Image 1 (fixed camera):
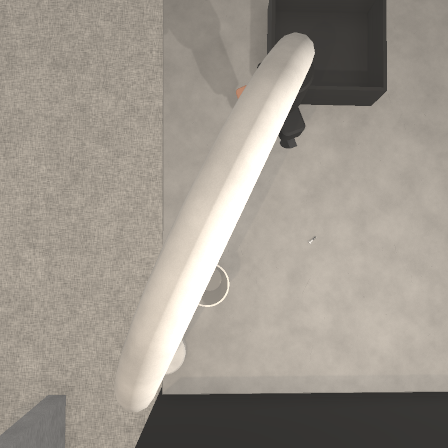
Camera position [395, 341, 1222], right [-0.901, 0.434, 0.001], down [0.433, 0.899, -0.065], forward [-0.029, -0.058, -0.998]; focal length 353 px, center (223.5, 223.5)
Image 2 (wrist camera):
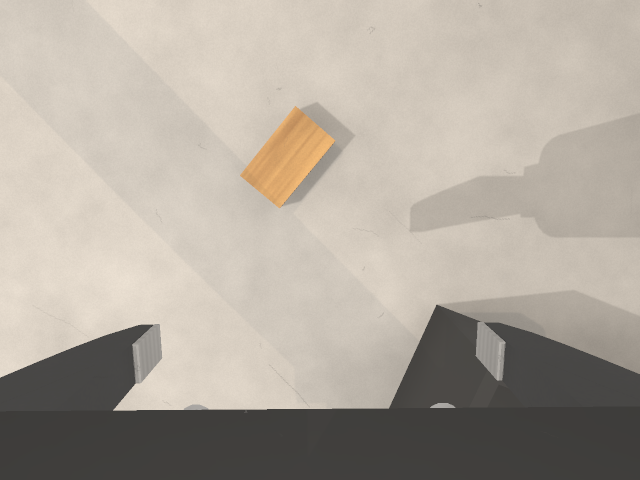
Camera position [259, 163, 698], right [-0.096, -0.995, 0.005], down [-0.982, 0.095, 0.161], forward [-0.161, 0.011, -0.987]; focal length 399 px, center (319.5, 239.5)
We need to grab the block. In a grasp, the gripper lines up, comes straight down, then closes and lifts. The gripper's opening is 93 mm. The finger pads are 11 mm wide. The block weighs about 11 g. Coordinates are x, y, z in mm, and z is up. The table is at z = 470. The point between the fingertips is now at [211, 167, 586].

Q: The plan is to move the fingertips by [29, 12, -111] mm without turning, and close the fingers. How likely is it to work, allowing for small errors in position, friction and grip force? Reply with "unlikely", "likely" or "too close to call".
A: unlikely
